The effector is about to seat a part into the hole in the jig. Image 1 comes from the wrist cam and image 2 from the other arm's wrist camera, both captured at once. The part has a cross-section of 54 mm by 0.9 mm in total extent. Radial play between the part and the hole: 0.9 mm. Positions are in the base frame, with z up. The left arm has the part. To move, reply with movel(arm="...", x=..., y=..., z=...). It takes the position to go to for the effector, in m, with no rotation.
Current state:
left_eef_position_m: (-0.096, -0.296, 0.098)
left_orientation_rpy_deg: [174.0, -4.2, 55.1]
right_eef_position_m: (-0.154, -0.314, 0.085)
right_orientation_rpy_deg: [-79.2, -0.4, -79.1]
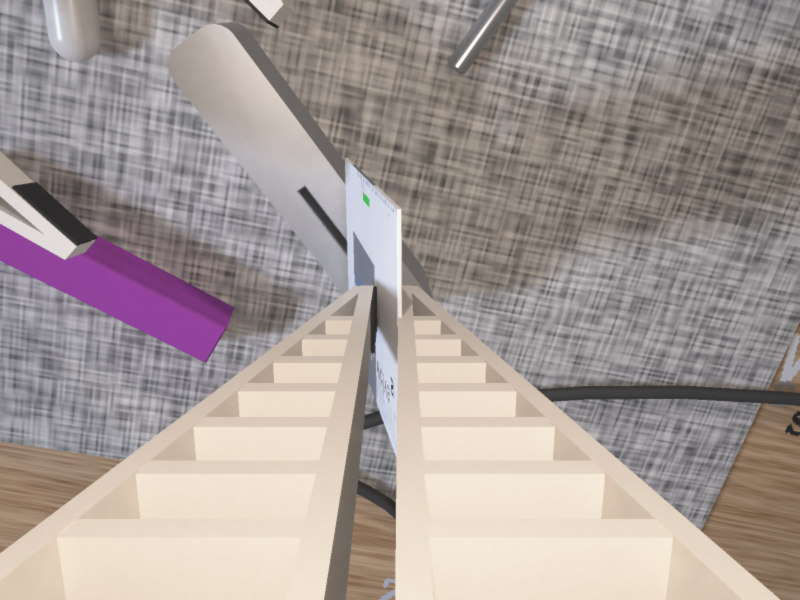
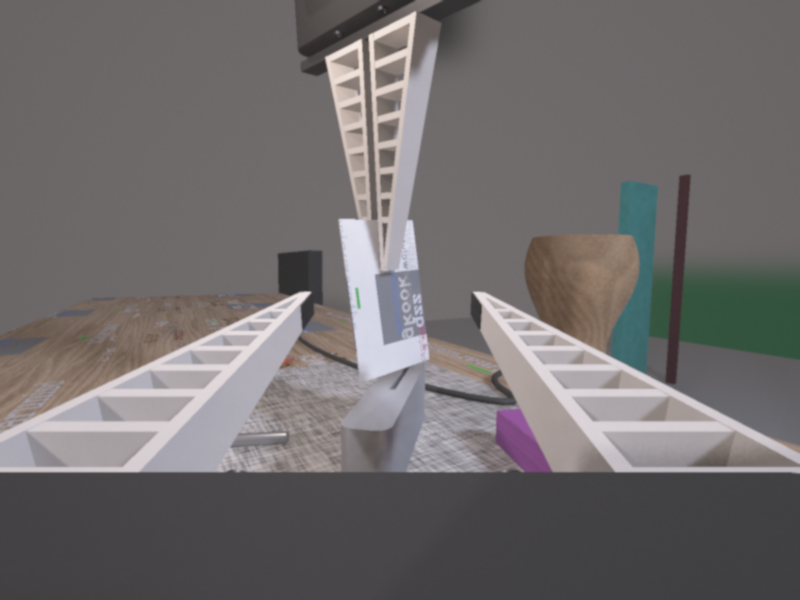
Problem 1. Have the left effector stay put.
movel(arm="left", x=-0.096, y=-0.296, z=0.098)
